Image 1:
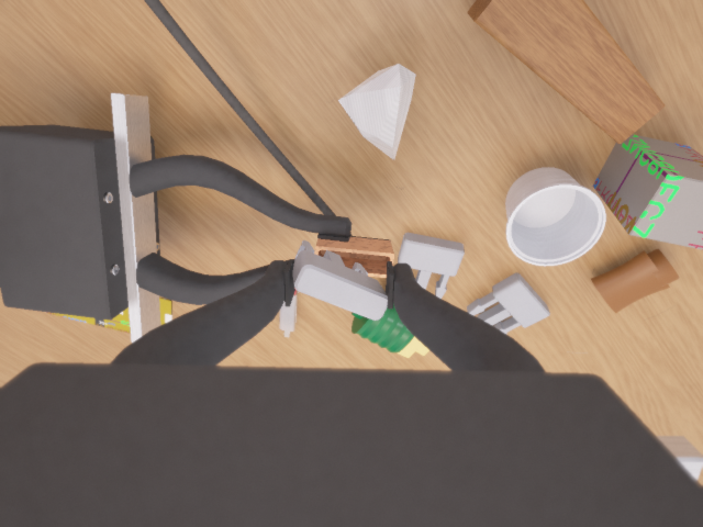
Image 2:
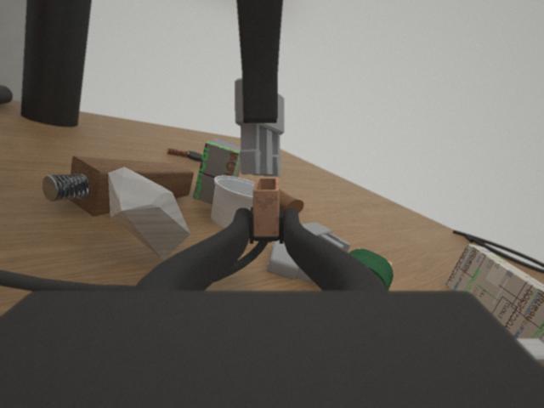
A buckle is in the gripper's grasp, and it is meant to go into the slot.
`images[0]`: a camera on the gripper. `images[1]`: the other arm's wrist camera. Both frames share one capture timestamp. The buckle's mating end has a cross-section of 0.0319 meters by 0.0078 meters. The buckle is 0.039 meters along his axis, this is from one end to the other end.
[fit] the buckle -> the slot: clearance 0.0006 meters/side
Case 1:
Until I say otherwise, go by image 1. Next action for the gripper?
Swing the buckle's tail end 11.0 degrees to the left, pivoting on its leading end. Twist it 21.1 degrees anticlockwise, as seen from its tail end. Shift the buckle 11 mm to the right and 2 mm away from the viewer. Then push it straight in.
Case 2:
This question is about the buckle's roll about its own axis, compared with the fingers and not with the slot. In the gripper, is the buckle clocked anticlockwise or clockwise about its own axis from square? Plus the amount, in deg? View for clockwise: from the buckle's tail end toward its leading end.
25.6 degrees clockwise
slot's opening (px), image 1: (353,262)
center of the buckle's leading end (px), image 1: (329,260)
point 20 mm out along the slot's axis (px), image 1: (353,277)
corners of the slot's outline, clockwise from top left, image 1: (318,249), (390,256), (388,275), (317,268)
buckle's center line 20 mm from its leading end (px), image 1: (336,275)
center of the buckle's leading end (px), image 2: (262,175)
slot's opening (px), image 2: (266,183)
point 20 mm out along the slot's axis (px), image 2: (266,142)
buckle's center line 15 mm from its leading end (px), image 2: (261,142)
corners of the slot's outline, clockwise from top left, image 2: (259,178), (275,178), (275,190), (256,190)
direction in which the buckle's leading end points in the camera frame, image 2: [0.00, 1.00, 0.08]
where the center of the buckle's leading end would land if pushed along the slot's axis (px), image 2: (262,187)
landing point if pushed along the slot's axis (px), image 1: (330,256)
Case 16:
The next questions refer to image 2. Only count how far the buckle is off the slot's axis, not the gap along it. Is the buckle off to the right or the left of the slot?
It's off to the left.
